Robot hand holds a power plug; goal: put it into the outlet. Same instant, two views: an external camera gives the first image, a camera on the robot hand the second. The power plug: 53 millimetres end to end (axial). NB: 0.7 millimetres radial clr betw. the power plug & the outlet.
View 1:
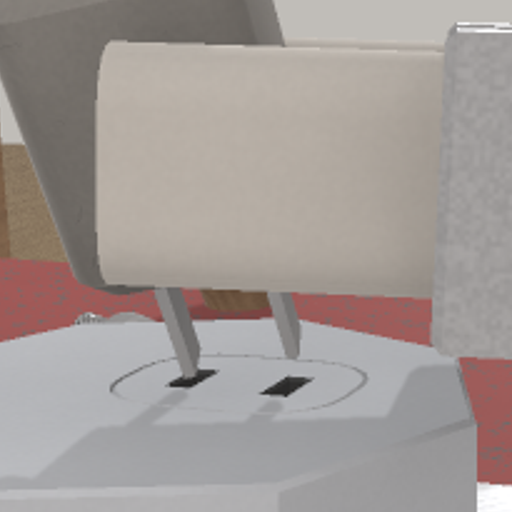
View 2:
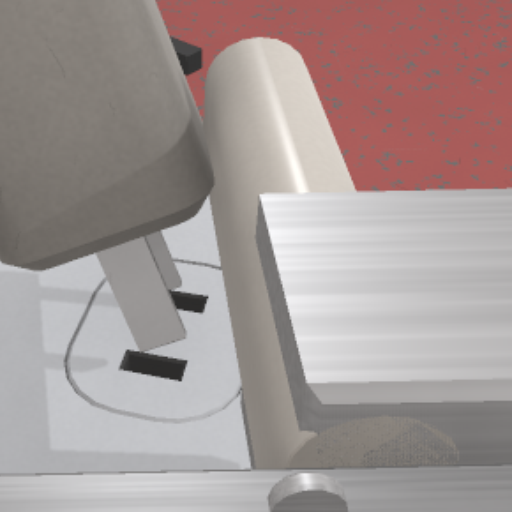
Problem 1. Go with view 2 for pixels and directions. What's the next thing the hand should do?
Swing the power plug's top 18 degrees to the right and 11 degrees nearer to the camera, pivoting on its tip. Twist it 18 degrees clockwise, as seen from its top. Move the power plug 1 mm further from the camera. Then guide it straight in.
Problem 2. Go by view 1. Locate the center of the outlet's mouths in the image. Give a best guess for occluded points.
[239, 382]
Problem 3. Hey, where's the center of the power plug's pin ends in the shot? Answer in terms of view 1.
[243, 355]
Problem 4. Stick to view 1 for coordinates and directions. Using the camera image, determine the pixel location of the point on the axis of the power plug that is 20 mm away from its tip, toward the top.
[197, 210]
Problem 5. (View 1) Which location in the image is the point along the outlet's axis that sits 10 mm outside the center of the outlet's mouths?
[235, 301]
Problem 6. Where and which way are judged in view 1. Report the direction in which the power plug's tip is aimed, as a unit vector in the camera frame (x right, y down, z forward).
[0.24, 0.80, 0.55]
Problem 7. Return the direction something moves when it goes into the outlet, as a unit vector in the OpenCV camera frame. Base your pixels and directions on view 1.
[0.03, 0.95, 0.30]
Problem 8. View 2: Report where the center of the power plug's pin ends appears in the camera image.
[162, 316]
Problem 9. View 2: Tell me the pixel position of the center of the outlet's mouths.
[165, 331]
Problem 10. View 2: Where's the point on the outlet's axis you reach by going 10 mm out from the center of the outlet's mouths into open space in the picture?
[162, 274]
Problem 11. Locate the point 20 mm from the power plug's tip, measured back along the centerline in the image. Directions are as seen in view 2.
[107, 188]
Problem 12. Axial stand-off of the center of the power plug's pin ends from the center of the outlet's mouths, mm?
3 mm
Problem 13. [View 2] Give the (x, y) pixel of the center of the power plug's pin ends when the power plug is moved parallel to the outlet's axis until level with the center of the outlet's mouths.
[163, 335]
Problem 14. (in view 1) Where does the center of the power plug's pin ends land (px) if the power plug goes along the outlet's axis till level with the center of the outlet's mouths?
[245, 382]
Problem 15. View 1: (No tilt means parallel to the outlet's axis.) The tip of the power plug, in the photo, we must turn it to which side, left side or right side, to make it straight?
left
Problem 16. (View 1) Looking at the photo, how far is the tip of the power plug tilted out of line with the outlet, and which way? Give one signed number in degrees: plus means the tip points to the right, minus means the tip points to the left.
13°
